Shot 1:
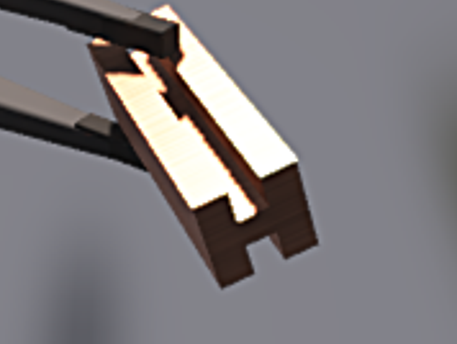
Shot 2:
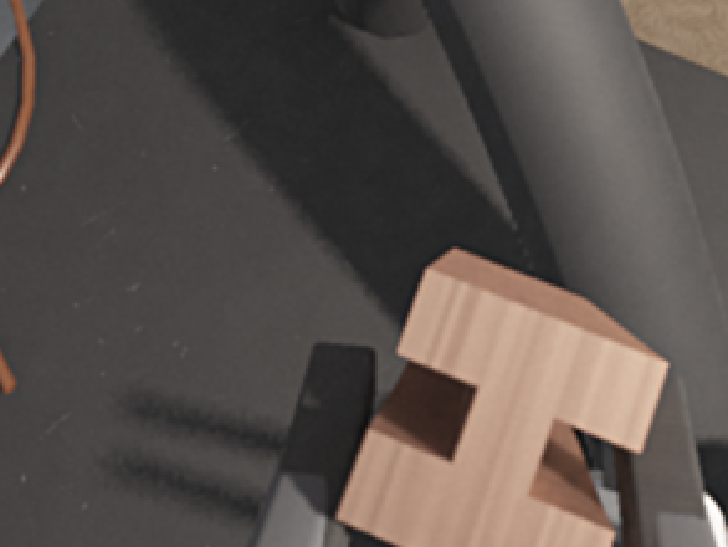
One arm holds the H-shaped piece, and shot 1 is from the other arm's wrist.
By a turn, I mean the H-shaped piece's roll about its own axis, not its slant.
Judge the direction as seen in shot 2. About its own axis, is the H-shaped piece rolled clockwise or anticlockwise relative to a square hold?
clockwise
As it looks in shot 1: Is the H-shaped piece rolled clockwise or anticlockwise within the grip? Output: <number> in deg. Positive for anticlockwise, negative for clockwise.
16
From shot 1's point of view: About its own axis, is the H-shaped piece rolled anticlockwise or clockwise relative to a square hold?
anticlockwise
